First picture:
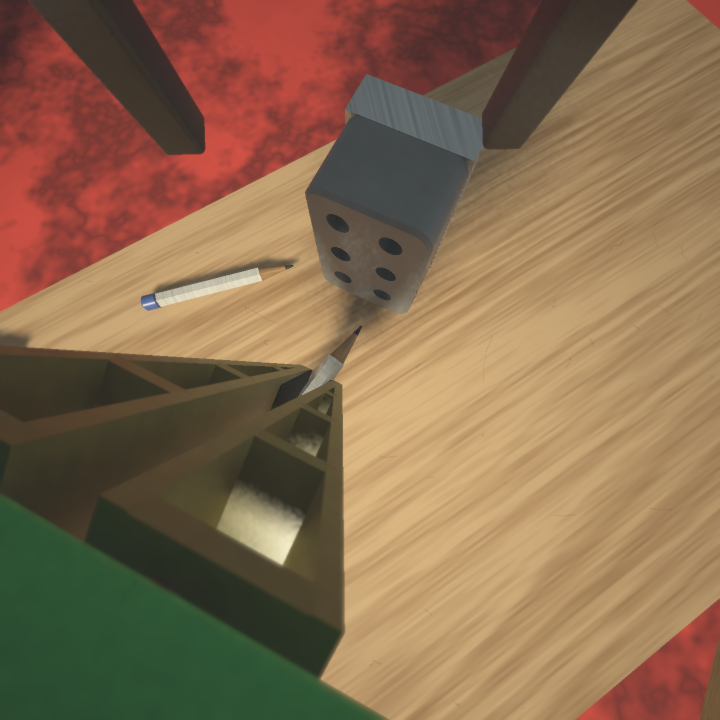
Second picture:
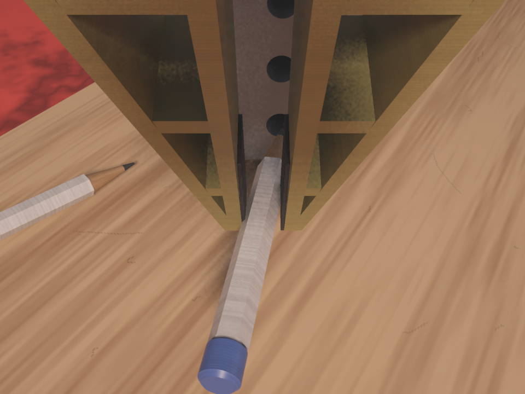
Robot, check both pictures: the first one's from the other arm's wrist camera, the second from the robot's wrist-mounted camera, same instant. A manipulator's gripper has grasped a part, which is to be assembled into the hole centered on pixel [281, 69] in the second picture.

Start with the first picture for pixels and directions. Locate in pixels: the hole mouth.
(385, 274)
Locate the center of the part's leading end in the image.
(361, 326)
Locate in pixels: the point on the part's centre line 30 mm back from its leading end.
(321, 379)
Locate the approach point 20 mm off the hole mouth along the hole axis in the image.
(366, 312)
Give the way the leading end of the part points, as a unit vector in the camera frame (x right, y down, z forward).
[0.58, -0.79, 0.17]
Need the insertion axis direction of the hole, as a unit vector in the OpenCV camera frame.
[0.44, -0.88, 0.20]
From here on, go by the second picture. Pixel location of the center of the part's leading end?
(282, 129)
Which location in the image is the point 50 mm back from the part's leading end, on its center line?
(253, 245)
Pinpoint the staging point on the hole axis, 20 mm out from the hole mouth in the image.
(283, 100)
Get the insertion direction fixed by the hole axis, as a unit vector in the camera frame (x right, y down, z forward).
[0.00, -0.66, 0.75]
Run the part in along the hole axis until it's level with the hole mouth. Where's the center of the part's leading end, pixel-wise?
(280, 90)
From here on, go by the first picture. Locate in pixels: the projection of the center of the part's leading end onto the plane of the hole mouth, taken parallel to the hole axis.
(384, 282)
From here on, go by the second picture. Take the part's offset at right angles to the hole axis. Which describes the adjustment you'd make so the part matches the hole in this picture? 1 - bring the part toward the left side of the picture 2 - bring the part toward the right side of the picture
2
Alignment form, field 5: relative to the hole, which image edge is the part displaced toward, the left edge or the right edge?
Left edge
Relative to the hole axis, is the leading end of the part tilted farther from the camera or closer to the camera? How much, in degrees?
0 degrees
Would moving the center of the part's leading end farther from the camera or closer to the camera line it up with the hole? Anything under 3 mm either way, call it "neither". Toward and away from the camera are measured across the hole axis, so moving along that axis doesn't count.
Closer
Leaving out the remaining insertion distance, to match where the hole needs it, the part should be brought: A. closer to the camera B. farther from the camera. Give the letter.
A
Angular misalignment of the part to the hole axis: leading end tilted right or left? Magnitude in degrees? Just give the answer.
Right, 10 degrees
